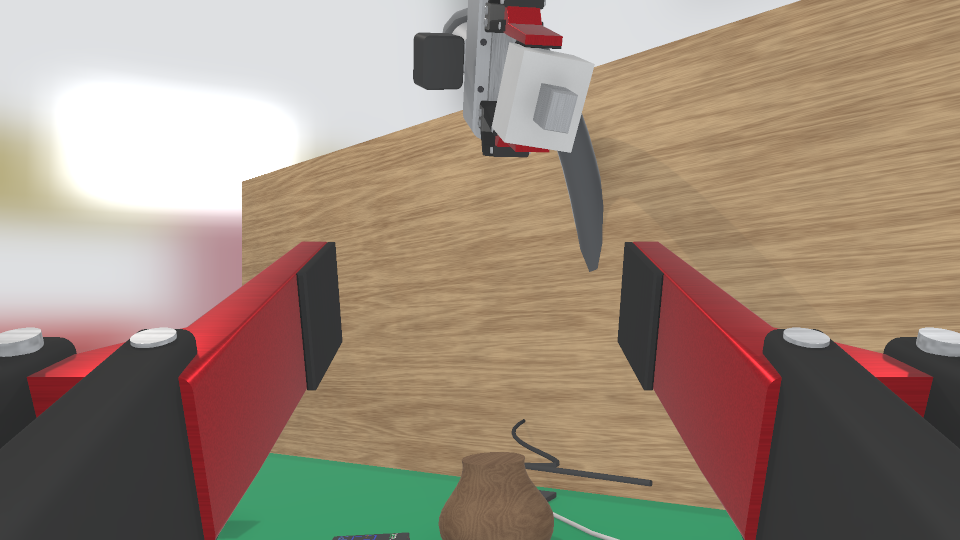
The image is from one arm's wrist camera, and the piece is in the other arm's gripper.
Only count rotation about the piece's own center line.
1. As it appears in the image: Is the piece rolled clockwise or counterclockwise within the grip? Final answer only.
Clockwise
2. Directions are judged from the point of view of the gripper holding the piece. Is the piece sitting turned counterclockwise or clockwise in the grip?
Counterclockwise
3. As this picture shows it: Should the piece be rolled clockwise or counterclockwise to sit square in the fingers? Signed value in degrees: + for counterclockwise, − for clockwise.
+8
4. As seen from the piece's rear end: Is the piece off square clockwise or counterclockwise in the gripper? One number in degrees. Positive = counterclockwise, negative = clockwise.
+8
